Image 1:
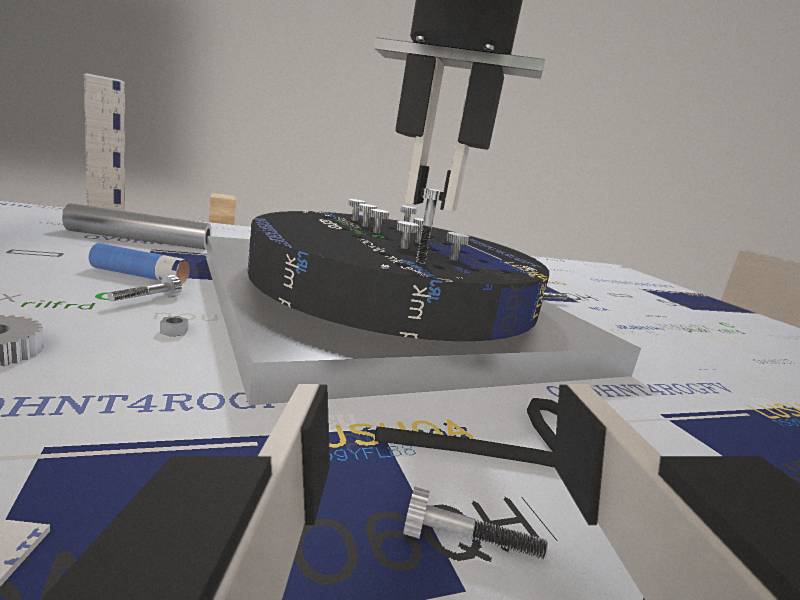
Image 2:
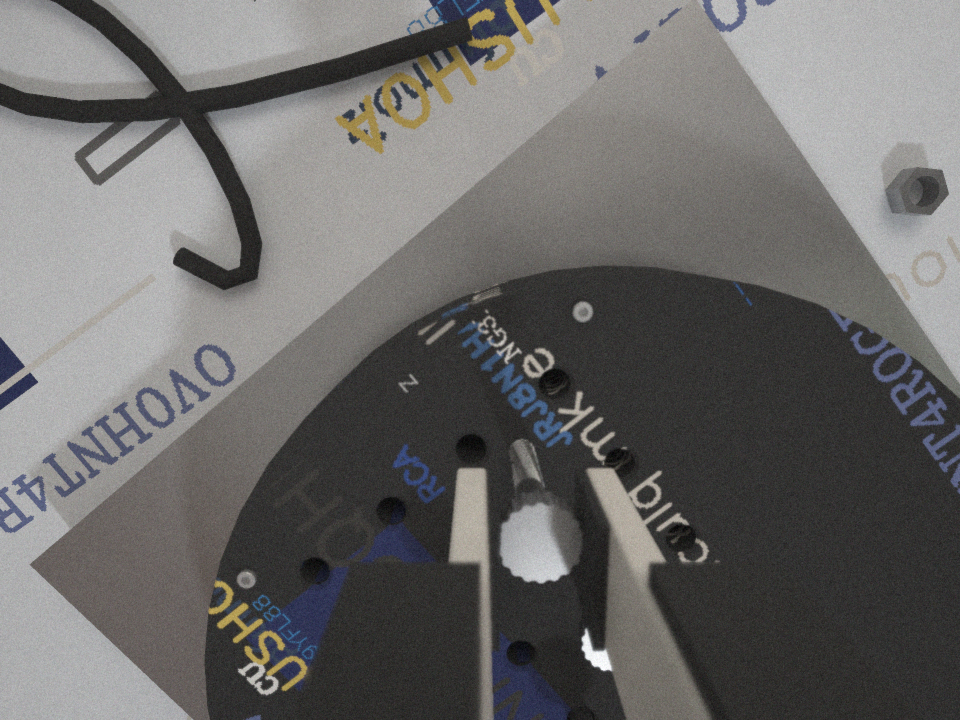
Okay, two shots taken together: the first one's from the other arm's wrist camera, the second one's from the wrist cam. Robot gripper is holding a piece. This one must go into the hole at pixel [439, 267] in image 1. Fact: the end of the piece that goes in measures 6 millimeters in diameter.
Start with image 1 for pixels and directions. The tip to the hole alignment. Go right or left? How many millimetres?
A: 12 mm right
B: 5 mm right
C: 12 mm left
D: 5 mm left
A
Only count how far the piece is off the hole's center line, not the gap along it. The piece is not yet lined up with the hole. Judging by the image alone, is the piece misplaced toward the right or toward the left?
Toward the left
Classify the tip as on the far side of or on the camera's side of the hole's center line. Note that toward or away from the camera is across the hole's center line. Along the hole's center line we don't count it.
Far side
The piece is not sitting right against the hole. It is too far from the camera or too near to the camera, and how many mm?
Too far from the camera, by 2 mm.
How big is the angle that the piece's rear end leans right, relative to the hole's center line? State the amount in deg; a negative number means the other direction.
0
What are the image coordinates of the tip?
[420, 262]
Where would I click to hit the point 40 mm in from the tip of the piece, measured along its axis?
[432, 195]
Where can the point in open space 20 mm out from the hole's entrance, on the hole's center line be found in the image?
[446, 234]
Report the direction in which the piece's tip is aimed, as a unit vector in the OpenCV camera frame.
[-0.16, 0.95, 0.28]
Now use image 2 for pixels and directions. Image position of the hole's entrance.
[471, 450]
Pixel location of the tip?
[521, 450]
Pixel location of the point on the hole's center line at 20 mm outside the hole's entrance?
[469, 484]
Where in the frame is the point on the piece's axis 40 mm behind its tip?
[538, 534]
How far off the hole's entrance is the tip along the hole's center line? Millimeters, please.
0 mm
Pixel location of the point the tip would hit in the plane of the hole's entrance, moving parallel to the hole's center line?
[521, 450]
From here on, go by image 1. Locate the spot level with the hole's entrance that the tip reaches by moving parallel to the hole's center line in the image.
[420, 262]
